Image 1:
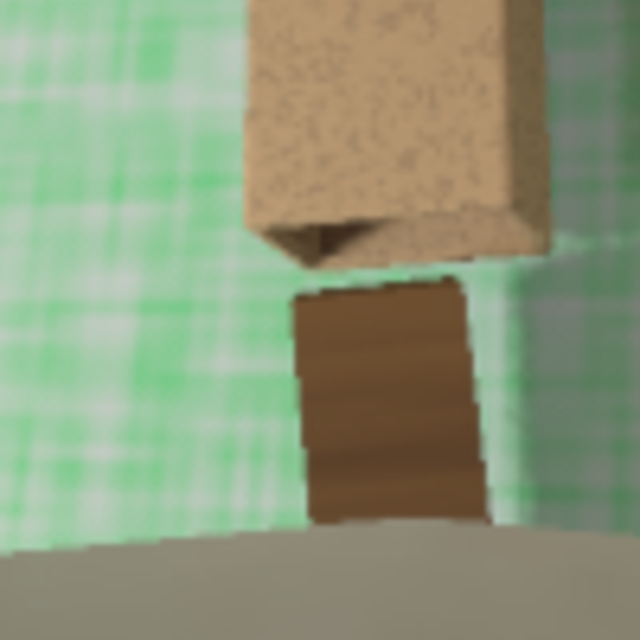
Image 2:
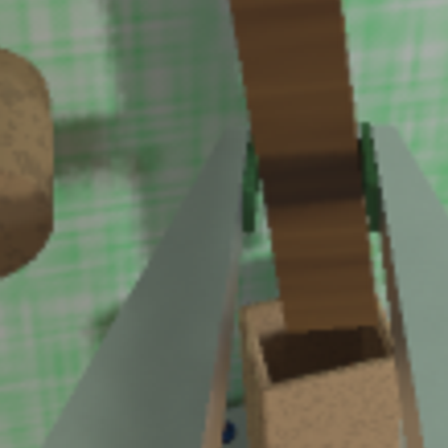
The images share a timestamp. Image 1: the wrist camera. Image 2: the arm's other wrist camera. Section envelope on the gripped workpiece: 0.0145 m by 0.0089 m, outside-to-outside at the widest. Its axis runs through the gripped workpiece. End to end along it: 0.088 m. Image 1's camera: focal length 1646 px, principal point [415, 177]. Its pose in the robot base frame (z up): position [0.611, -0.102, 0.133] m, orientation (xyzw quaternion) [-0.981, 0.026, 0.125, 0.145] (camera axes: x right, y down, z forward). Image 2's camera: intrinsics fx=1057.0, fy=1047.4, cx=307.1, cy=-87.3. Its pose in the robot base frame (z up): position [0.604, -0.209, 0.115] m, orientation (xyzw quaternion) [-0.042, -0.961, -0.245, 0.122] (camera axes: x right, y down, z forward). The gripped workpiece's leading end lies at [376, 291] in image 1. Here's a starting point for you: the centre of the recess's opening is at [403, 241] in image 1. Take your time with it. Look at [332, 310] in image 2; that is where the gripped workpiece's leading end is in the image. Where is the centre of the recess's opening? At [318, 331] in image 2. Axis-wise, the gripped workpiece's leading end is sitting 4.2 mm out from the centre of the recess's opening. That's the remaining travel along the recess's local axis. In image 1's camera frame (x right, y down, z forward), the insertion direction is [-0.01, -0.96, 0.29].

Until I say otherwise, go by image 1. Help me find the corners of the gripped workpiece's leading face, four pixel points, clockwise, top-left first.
[299, 291], [452, 275], [450, 290], [304, 305]
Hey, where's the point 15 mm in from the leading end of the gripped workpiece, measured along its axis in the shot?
[395, 467]
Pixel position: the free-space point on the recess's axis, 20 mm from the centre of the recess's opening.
[406, 477]
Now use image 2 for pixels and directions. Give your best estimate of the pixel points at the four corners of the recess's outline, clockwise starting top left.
[251, 312], [362, 287], [388, 352], [269, 380]
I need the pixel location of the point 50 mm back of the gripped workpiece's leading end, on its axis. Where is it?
[295, 51]
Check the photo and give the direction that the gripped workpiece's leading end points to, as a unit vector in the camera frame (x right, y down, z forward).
[0.11, 0.89, 0.43]
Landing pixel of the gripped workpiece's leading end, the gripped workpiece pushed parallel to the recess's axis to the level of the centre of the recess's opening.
[332, 328]
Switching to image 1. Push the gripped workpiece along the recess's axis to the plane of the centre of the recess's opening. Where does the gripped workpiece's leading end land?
[376, 243]
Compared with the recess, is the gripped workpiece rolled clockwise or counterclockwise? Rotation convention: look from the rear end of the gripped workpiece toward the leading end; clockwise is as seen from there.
clockwise
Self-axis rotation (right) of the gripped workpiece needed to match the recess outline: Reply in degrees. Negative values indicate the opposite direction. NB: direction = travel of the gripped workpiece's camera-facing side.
-15
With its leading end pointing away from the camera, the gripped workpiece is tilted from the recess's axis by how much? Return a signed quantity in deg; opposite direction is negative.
-3
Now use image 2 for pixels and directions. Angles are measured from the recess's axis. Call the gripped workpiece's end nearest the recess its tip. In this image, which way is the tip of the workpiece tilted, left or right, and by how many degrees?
Right, 5 degrees
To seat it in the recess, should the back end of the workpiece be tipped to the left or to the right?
right
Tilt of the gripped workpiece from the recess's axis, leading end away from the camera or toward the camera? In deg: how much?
toward, 3 degrees
